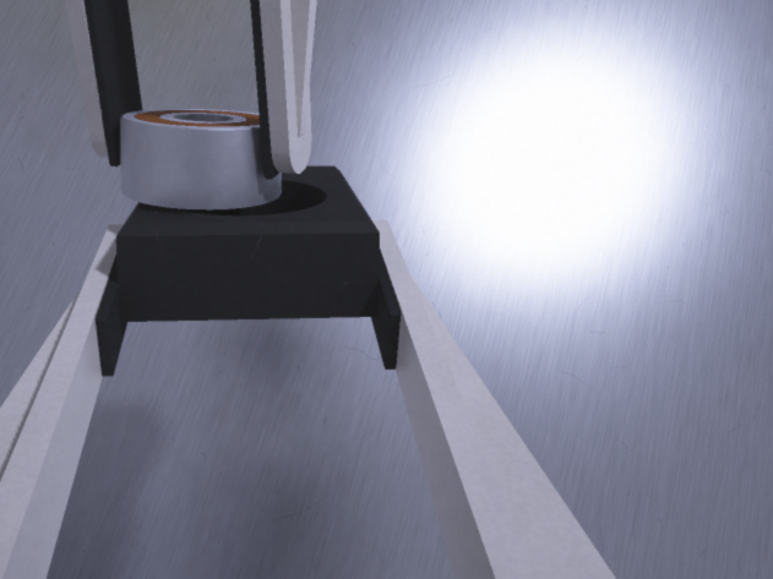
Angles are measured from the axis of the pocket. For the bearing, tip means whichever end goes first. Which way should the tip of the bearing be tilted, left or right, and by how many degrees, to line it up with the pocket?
Right, 3 degrees
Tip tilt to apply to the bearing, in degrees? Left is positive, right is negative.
-3°
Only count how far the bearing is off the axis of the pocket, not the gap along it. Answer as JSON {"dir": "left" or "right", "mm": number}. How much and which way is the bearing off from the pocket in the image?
{"dir": "left", "mm": 9.5}
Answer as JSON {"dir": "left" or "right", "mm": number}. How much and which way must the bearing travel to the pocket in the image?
{"dir": "right", "mm": 9.5}
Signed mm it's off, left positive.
9.5 mm
